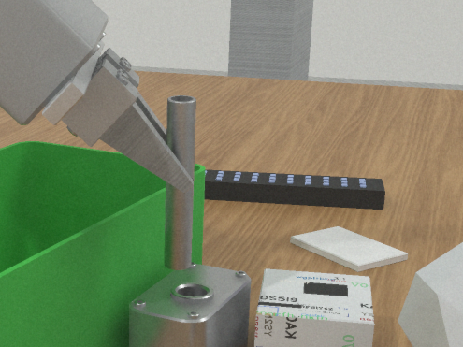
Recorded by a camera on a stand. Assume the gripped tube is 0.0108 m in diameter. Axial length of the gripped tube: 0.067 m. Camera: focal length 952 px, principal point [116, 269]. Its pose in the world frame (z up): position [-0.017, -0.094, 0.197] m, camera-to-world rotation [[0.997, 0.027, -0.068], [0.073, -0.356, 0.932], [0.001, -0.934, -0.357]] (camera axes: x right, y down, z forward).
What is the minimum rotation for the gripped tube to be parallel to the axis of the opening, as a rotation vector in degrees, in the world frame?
[-3, 0, 0]
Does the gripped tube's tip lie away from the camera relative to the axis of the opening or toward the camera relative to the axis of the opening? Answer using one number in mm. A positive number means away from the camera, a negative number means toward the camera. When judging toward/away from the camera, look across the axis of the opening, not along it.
-13.4
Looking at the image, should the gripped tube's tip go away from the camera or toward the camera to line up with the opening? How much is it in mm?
away, 13.4 mm
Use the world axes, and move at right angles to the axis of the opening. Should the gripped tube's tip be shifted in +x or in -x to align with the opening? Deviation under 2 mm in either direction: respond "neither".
+x
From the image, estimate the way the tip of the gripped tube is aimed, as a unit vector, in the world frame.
[0.00, 0.05, -1.00]
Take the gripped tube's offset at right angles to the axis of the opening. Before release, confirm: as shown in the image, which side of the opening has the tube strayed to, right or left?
Left
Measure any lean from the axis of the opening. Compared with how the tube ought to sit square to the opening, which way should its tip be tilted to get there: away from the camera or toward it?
Toward it
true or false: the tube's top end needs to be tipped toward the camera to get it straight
false
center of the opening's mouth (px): [192, 290]
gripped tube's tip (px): [177, 264]
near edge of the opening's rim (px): [192, 295]
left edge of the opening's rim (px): [177, 289]
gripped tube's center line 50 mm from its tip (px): [180, 143]
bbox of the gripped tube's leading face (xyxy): [164, 259, 191, 270]
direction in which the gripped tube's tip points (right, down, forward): [0.00, 0.91, 0.41]
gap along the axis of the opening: 16.2 mm
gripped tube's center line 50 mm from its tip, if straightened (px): [180, 141]
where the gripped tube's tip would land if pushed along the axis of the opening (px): [176, 302]
